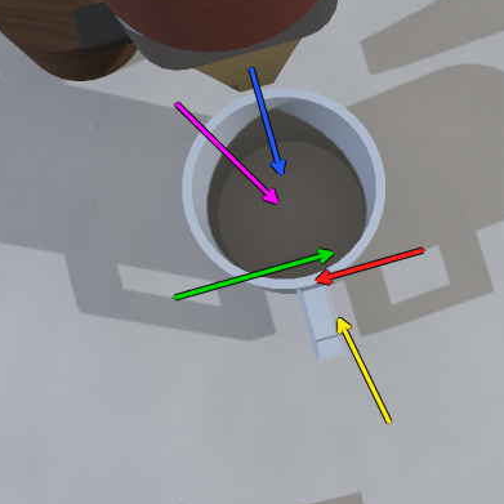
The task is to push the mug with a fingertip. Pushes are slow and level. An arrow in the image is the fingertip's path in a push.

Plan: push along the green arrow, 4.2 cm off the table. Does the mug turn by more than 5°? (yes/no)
yes

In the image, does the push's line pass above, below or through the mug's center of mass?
Below it

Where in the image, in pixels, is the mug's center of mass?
(292, 217)

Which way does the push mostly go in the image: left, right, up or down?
right
